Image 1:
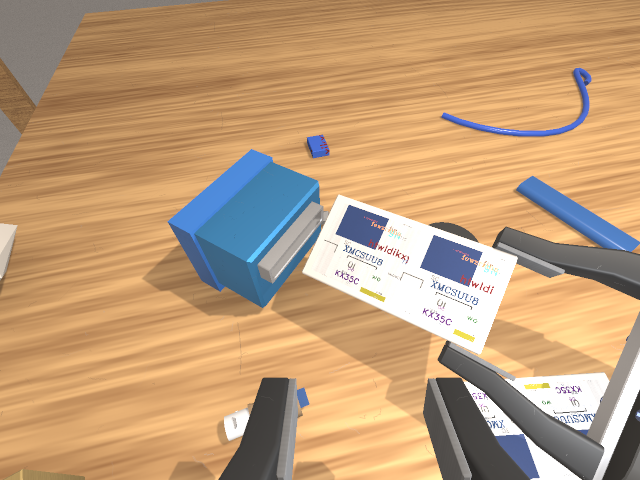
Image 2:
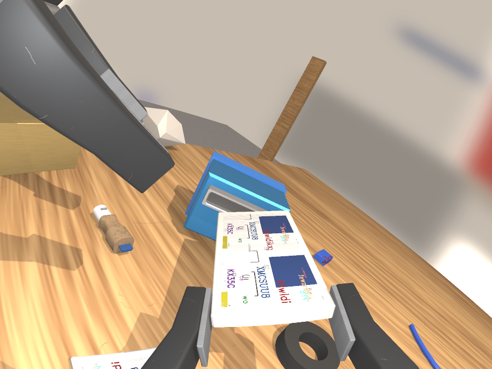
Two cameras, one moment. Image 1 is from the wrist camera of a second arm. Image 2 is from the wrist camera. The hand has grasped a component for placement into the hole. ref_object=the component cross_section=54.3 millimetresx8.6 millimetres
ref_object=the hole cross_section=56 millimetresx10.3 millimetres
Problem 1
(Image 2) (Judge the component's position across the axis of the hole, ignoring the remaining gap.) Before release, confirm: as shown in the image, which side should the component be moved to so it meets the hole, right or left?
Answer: Left
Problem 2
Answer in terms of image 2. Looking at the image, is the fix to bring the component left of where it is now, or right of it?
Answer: The fix is to bring it left.
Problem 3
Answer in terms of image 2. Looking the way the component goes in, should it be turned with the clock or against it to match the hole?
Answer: With it
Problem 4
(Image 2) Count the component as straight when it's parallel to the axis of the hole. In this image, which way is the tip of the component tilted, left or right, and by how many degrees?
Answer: Left, 2.4 degrees
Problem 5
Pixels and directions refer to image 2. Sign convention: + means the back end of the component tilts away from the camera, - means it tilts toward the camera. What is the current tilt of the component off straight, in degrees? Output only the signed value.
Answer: -2.8
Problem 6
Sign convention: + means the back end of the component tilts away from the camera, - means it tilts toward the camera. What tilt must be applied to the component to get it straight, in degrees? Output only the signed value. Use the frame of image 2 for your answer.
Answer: +2.8
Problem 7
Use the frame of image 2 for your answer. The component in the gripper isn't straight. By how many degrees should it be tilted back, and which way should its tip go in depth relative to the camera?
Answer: 2.8°, tip toward the camera
